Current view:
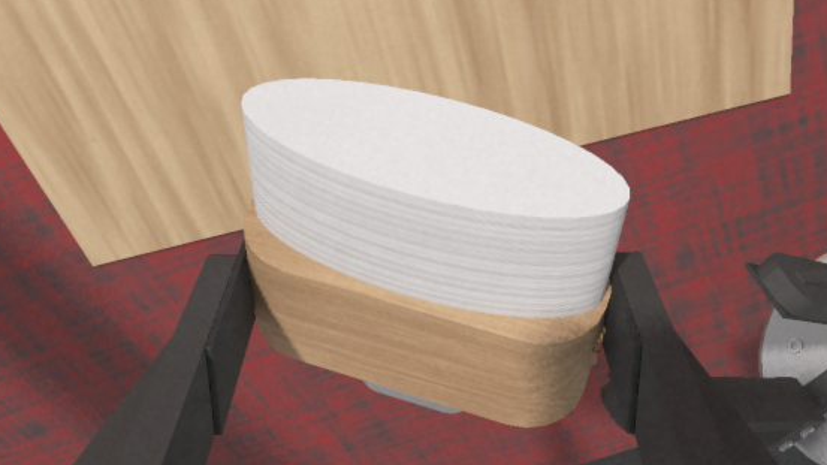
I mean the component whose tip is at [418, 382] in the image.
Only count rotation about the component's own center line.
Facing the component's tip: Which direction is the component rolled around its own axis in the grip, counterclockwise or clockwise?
counterclockwise

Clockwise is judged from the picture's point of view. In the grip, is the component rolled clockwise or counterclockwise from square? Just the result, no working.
clockwise

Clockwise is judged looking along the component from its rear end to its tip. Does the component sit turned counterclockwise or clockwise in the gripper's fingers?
clockwise
